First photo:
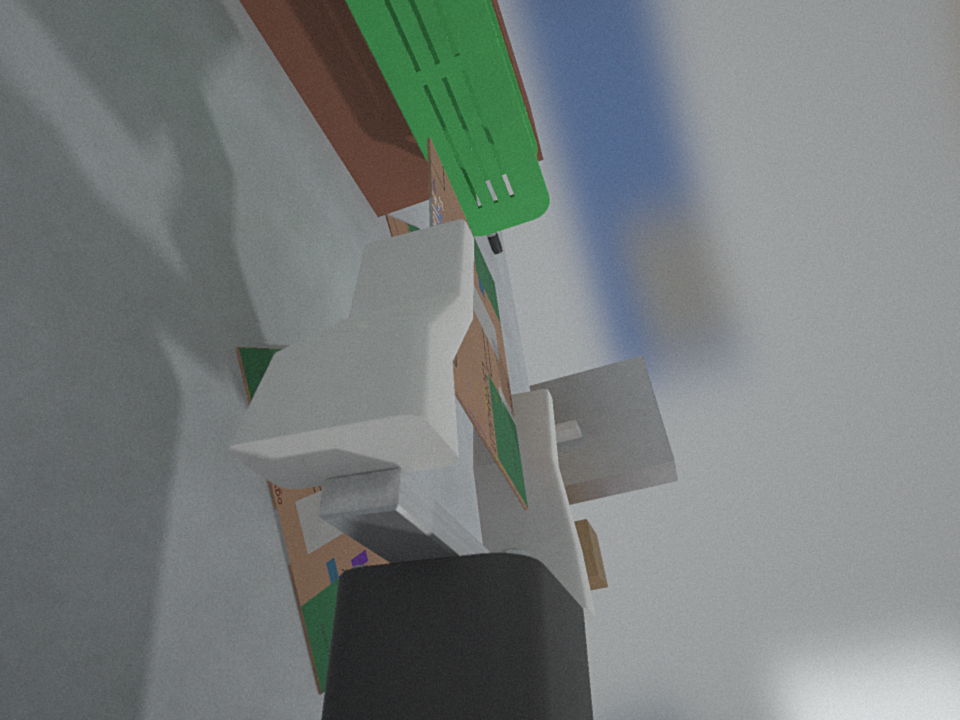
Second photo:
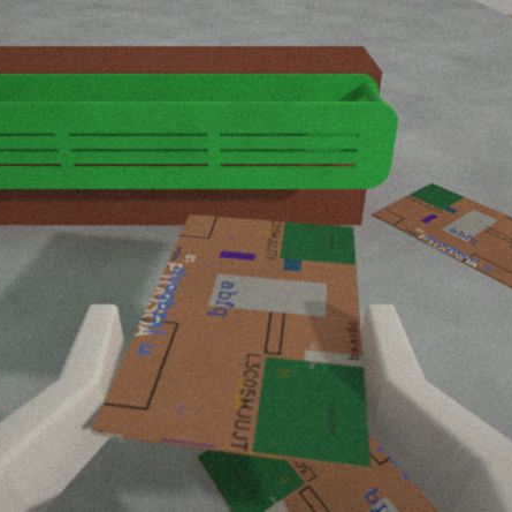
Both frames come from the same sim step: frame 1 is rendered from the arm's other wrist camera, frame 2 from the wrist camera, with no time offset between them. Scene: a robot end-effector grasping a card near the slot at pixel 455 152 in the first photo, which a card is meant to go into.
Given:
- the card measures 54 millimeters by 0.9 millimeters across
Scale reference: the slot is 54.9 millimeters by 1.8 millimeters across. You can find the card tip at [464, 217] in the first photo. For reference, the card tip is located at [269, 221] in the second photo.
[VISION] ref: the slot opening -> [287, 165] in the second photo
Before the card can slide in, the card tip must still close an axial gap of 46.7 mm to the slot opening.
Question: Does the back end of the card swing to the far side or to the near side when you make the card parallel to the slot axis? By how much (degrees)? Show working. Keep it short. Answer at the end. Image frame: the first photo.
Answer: Tip at [464, 217]
50 mm back along its center line: [475, 328]
If it were straight, that would be at [478, 348]
The difference has a component of 18.5 px to the near side
At about 2.49 px/mm, that's 18.5 / 2.49 = 7.4 mm
Its back end leans asin(7.4 / 50) = 9° that way, so its tip points to the far side
So: 9 deg to the far side

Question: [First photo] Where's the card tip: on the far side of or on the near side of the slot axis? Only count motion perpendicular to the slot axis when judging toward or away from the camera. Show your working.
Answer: The first photo: tip at [464, 217], slot at [455, 152]
The second photo: tip at [269, 221], slot at [287, 165]
Let g be the gap along the axis, d the offset away from the first photo's camera, and s the offset to the right in the first photo
s ≈ 0.5 mm
In the first photo it looks 18.6 mm out along the axis: 0.58 g + 0.82 d = 18.6
In the second photo it looks -8.8 mm across the axis (right is positive): 0.89 d + 0.45 s = -8.8
Solving: g = 46.4 mm, d = -10.1 mm
So: near side

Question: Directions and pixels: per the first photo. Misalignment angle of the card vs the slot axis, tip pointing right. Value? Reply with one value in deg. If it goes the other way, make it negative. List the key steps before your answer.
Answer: Tip at [464, 217]
50 mm back along its center line: [475, 328]
If it were straight, that would be at [478, 348]
The difference has a component of 1.0 px left
At about 4.02 px/mm, that's 1.0 / 4.02 = 0.2 mm
Its back end leans asin(0.2 / 50) = 0° that way
So: 0
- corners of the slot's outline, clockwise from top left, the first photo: [422, 87], [427, 85], [481, 206], [477, 207]
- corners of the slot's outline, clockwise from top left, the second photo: [221, 163], [354, 163], [353, 167], [221, 167]
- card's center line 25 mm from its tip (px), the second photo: [261, 265]
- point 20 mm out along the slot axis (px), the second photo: [291, 190]
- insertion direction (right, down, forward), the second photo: [0.00, -0.51, 0.86]
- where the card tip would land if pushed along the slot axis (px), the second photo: [264, 158]
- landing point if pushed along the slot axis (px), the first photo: [453, 127]
